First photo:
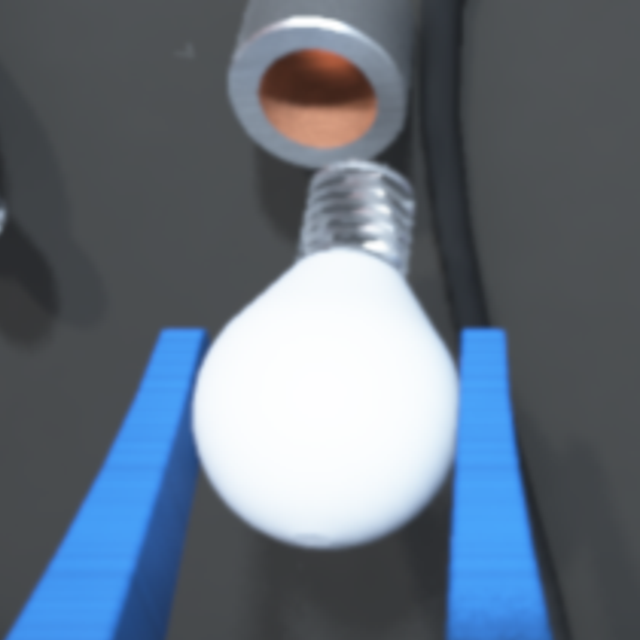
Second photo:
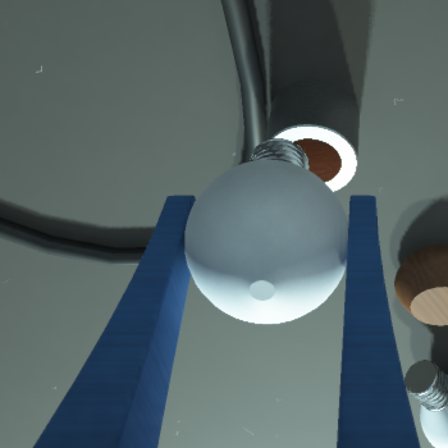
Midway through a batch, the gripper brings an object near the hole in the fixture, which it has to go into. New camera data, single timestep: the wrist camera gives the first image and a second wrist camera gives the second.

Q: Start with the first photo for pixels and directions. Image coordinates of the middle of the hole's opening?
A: (317, 100)
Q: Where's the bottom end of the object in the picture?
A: (363, 190)
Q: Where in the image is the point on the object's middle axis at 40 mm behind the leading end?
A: (321, 476)
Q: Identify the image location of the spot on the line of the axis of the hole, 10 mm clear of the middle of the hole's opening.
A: (308, 147)
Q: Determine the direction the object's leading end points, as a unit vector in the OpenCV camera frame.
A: [0.06, -0.89, 0.46]
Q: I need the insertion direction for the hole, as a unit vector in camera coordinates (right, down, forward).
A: [0.00, -0.74, 0.67]
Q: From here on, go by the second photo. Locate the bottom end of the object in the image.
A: (279, 163)
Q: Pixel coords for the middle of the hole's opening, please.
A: (310, 162)
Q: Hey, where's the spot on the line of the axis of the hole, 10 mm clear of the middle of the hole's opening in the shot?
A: (307, 190)
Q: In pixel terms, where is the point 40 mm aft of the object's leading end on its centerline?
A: (265, 265)
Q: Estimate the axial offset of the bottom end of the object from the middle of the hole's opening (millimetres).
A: 9.0 mm
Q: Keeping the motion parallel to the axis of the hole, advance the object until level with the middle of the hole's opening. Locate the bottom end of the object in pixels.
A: (283, 138)
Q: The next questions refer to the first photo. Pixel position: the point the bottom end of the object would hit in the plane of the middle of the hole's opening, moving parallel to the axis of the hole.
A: (369, 147)
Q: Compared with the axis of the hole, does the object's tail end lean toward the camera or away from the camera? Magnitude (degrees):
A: Away, 15°
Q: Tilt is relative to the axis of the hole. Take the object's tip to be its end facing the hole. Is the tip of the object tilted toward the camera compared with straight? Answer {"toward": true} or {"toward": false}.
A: {"toward": true}
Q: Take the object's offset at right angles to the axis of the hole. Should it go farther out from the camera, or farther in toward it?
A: Farther in toward the camera, 6.1 mm.
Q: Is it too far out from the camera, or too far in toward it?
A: Too far out from the camera, 6.1 mm.
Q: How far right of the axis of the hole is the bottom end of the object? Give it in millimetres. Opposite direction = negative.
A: 7.6
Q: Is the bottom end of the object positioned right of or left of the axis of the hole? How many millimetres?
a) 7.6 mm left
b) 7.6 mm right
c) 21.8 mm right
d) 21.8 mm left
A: b
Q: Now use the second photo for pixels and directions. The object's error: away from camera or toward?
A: Toward the camera.
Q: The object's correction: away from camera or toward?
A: Away from the camera.
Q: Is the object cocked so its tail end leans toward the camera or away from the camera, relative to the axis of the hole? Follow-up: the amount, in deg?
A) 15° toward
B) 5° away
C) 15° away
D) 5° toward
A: A
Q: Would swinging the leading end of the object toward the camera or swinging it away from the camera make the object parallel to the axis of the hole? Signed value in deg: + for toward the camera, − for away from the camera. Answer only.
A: 15
